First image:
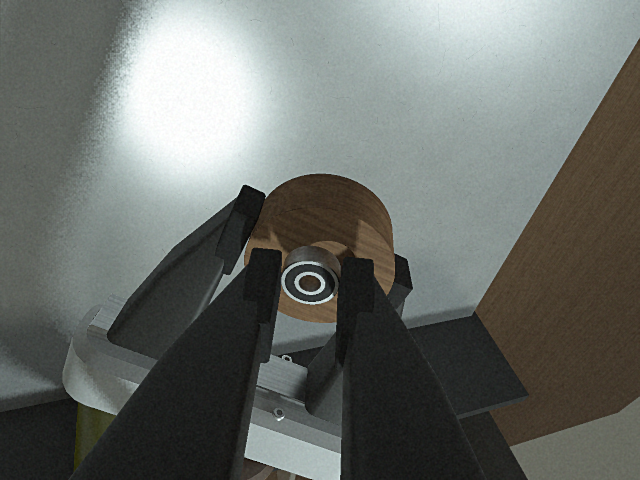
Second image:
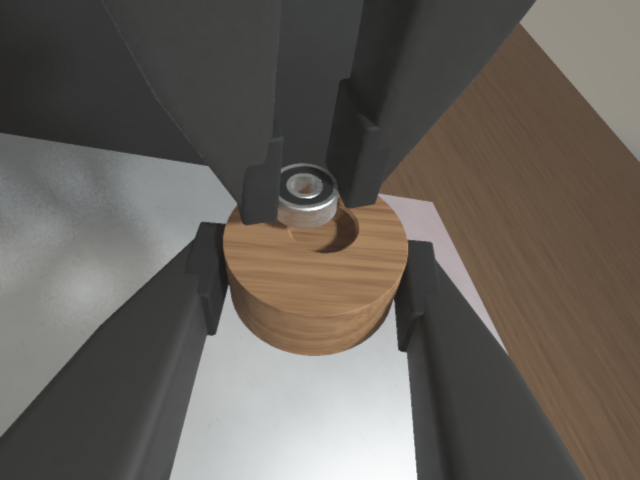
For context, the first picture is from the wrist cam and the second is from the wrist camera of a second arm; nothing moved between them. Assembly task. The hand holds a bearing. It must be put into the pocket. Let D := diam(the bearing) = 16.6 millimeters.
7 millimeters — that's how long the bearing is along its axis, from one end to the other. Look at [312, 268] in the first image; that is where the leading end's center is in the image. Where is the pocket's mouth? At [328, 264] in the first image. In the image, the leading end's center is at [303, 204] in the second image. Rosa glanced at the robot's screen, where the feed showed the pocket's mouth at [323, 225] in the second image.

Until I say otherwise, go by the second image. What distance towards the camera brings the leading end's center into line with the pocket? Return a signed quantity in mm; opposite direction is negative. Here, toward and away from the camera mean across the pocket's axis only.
1.1
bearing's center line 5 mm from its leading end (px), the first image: [310, 279]
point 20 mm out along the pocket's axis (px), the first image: [323, 313]
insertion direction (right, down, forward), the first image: [0.09, -0.60, 0.79]
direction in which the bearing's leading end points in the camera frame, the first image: [0.08, -0.59, 0.80]
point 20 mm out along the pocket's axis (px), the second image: [329, 165]
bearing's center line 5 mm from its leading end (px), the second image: [304, 189]
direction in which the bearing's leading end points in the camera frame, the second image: [-0.06, 0.66, 0.75]
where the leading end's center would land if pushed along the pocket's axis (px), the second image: [302, 220]
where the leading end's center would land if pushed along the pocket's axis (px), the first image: [314, 255]
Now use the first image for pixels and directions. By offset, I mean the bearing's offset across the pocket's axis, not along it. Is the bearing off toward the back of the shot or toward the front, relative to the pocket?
Toward the front
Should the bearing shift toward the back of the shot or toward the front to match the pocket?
Toward the back
